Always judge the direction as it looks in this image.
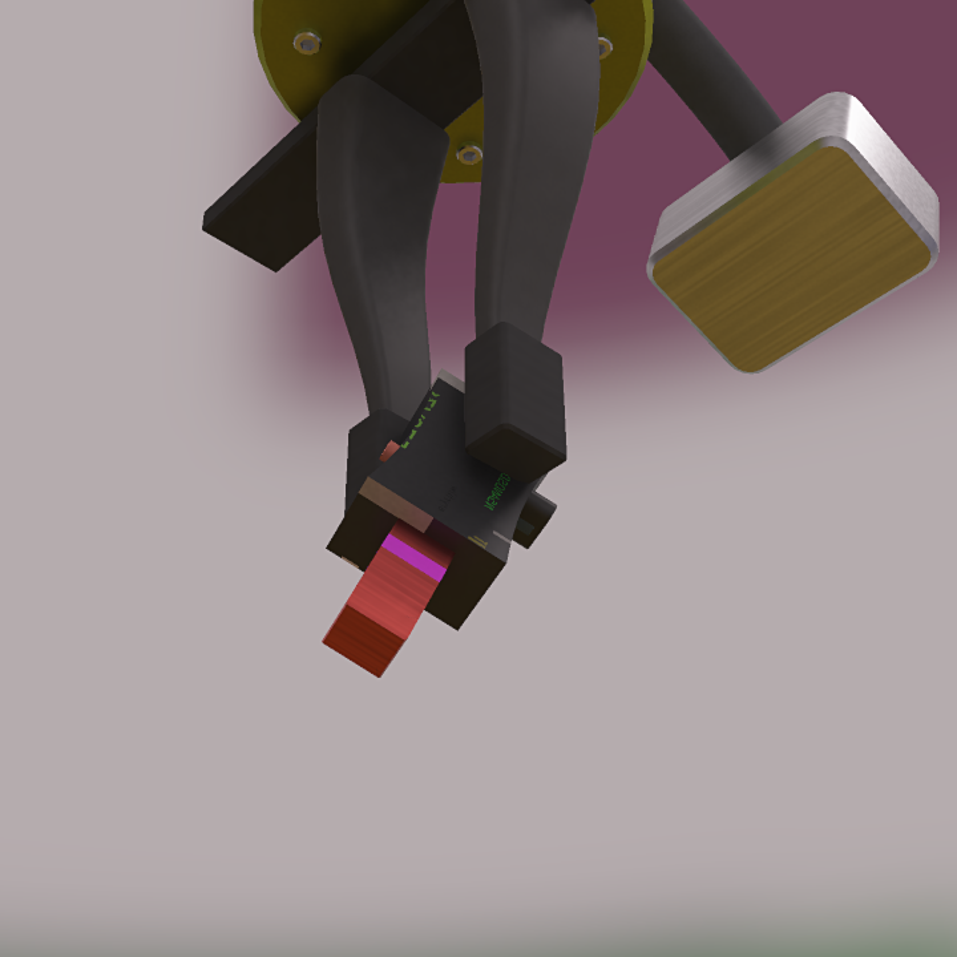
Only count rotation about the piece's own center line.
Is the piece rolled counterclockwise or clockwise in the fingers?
Counterclockwise
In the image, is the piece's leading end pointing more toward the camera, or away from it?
Toward
